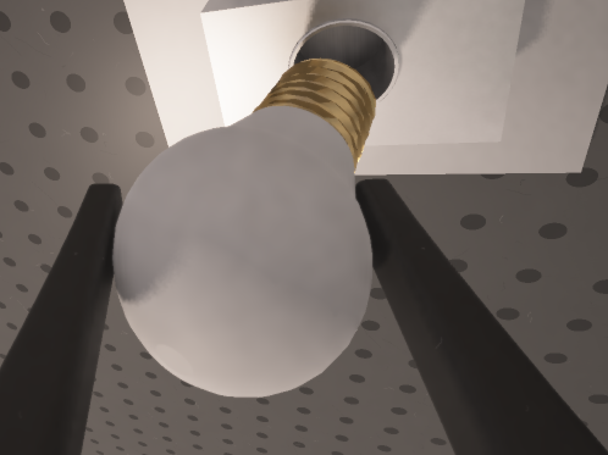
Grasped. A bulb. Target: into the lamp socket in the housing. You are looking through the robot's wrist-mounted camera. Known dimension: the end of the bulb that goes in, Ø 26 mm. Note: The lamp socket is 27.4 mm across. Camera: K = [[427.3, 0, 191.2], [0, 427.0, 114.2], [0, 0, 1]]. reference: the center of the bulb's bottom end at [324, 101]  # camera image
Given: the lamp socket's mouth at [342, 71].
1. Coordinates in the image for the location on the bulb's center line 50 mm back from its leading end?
[246, 235]

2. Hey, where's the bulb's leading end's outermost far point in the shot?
[326, 139]

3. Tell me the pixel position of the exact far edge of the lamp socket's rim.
[343, 111]

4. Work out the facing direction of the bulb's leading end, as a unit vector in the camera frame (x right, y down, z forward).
[0.50, -0.49, 0.71]

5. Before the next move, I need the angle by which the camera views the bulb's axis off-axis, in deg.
33°

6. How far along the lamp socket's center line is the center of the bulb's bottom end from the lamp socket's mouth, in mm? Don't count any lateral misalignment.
16 mm

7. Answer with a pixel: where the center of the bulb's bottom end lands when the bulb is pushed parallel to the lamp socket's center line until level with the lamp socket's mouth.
[324, 73]

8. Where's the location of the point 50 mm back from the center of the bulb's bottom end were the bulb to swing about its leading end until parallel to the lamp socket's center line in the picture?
[326, 258]

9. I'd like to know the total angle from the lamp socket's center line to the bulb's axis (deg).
16°
